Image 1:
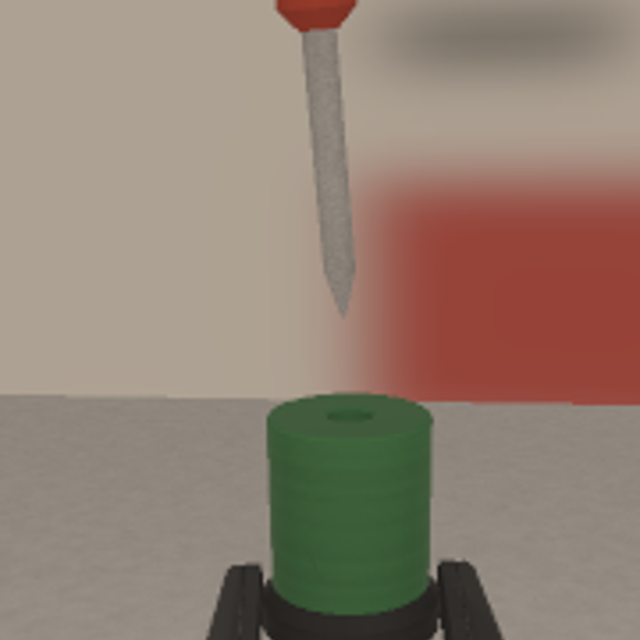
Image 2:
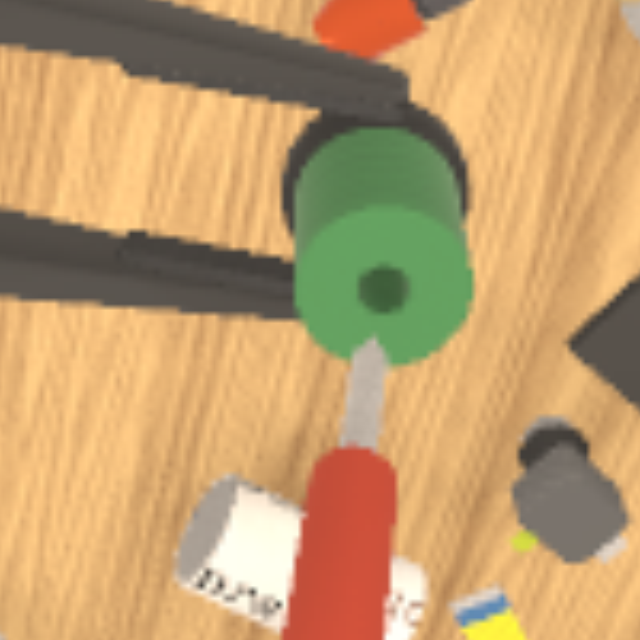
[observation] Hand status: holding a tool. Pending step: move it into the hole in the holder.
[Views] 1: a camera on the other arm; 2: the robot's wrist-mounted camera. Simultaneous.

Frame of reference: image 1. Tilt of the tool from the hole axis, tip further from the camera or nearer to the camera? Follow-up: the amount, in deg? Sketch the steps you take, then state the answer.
If it were straight, the tool would be seen about 79° from end-on
It's seen about 73° from end-on
Its back end leans 79 - 73 = 6° nearer to the camera, so its tip points further from the camera
Final answer: Further, 6°
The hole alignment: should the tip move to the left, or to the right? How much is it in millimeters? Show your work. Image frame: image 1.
Tip at (343, 317), hole at (349, 413)
Gap along the axis ≈ 12.0 mm
Pushed straight in, it lands at (344, 418)
Its miss has a component of 5.0 px to the left
Scale that way ≈ 8.38 px/mm
Offset = 5.0 / 8.38 = 0.6 mm
Final answer: Right, 0.6 mm
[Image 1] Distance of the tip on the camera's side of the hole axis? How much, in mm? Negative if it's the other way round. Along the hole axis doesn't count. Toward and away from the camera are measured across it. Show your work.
Image 1: tip at (343, 317), hole at (349, 413)
Image 2: tip at (372, 339), hole at (383, 291)
Let g be the gap along the axis, d the offset away from image 1's camera, and s the offset to the right in image 1
s ≈ -0.6 mm
In image 1 it looks 11.0 mm out along the axis: 0.96 g + 0.28 d = 11.0
In image 2 it looks -1.6 mm across the axis (right is positive): 0.97 d - 0.22 s = -1.6
Solving: g = 12.0 mm, d = -1.8 mm
Final answer: 1.8
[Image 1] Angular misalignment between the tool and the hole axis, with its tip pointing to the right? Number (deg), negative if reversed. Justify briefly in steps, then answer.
Tip at (343, 317)
30 mm back along its center line: (318, 27)
If it were straight, that would be at (341, 26)
The difference has a component of 22.2 px to the left
At about 9.82 px/mm, that's 22.2 / 9.82 = 2.3 mm
Its back end leans asin(2.3 / 30) = 4° that way, so its tip points to the right
Final answer: 4
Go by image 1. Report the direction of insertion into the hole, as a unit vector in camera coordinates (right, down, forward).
[0.00, 0.93, 0.36]
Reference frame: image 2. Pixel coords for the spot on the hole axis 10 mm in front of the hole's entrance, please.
(387, 336)
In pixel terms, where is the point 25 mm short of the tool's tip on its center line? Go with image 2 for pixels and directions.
(358, 450)
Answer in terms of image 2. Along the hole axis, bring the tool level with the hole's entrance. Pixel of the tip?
(368, 285)
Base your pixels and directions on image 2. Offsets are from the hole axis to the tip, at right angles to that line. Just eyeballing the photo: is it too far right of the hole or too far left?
It's too far left.
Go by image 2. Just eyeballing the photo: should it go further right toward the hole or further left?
It should go further right.
